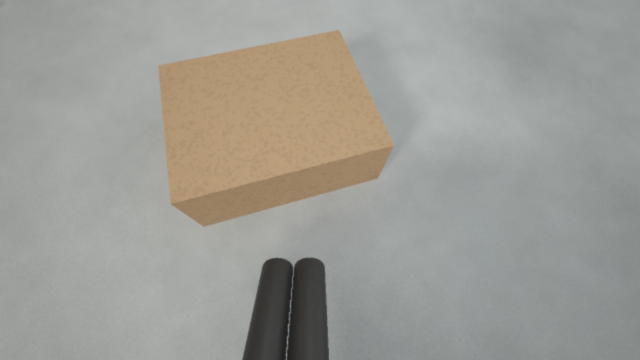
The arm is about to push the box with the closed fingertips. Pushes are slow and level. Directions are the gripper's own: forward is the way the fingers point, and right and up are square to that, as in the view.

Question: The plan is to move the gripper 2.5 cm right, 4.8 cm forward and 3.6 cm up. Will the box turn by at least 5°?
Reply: Yes

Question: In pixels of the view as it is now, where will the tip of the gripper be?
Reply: [353, 127]

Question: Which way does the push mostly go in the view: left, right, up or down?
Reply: up

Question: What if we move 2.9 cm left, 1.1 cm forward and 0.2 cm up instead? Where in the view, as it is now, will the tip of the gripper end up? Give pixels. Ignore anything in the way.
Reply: [219, 243]
